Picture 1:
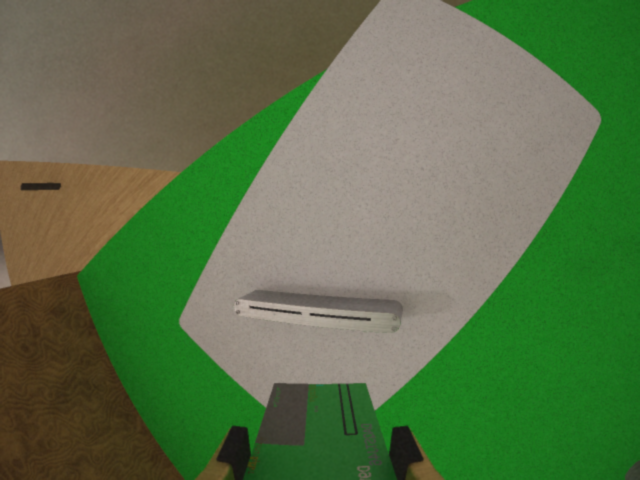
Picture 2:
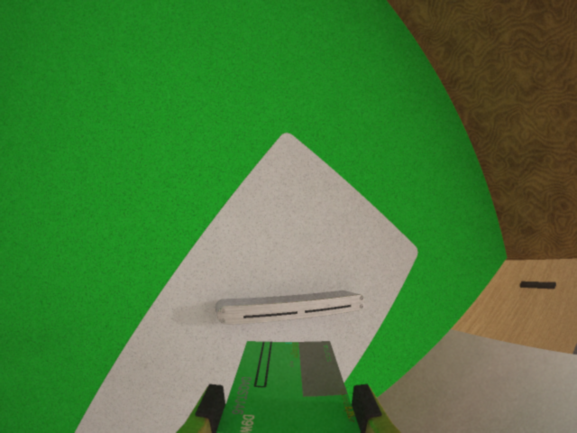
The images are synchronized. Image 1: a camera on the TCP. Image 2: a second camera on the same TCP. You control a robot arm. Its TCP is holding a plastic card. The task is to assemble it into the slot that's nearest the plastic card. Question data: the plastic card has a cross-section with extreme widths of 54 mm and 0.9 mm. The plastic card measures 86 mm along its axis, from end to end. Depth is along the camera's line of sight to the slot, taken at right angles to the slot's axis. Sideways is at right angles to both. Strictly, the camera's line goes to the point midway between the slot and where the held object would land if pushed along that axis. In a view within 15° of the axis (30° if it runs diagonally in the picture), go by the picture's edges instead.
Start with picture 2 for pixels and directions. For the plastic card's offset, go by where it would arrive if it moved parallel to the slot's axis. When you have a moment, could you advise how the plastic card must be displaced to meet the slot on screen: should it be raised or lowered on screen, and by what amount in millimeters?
Lowered, 6.1 mm

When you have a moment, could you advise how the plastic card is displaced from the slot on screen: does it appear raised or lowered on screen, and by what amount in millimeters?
Raised, 6.1 mm

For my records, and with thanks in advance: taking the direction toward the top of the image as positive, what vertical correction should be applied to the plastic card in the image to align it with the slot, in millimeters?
-6.1 mm

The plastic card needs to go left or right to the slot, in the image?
Right

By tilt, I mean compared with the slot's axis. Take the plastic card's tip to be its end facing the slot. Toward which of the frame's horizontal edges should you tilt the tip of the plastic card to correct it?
Toward the bottom edge

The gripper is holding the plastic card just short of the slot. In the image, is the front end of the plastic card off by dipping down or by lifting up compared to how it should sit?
up

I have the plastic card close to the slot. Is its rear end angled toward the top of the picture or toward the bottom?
Bottom

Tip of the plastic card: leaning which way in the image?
Right

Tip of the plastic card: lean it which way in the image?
Left
